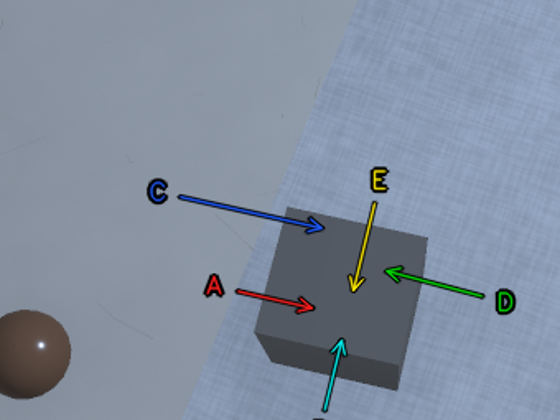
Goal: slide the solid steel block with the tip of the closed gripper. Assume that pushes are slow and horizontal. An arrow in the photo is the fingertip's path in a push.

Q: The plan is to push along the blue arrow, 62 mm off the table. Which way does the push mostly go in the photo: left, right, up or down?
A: right

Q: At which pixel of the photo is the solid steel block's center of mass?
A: [345, 303]

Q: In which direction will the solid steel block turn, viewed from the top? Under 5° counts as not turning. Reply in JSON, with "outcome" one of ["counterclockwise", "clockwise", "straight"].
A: {"outcome": "clockwise"}
